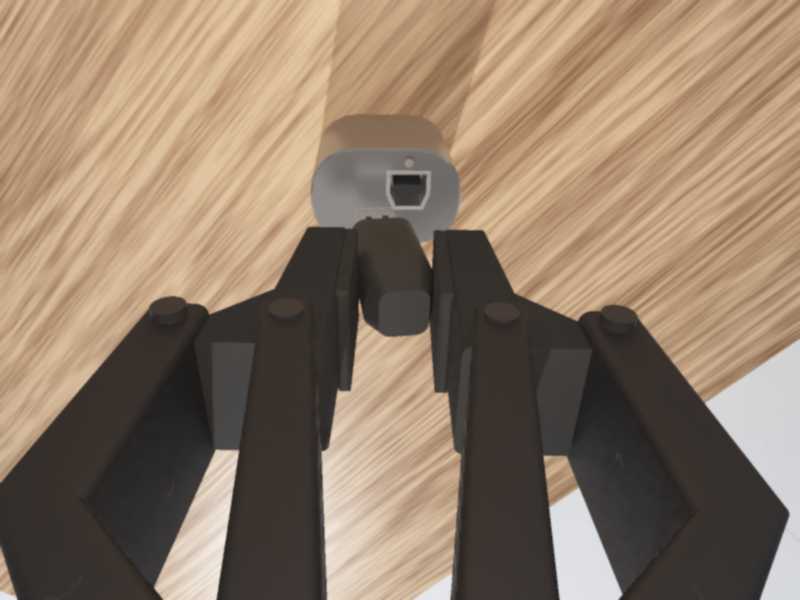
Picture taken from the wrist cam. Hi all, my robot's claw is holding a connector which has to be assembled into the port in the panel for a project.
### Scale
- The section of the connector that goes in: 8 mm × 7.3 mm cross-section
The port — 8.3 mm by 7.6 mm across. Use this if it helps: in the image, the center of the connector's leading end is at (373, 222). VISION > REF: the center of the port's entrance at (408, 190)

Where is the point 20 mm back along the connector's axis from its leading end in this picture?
(387, 265)

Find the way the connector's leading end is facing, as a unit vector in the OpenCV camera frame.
[-0.17, -0.51, 0.84]

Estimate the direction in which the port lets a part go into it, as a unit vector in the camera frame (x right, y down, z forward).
[-0.05, -0.51, 0.86]

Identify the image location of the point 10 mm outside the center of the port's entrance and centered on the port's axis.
(410, 207)

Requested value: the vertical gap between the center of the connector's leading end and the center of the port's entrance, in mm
10.2

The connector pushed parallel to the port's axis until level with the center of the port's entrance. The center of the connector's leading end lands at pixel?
(373, 205)

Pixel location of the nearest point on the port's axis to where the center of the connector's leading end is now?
(411, 207)

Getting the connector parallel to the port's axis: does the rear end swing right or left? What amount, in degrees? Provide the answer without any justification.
7° left

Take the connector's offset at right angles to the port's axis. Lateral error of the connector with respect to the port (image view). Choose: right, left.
Left

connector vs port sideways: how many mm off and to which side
8.4 mm, left

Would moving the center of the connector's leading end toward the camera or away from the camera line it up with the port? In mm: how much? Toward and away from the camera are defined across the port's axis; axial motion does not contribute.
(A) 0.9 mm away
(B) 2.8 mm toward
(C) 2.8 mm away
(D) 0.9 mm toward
B

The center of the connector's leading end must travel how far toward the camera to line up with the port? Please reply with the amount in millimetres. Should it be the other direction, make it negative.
2.8
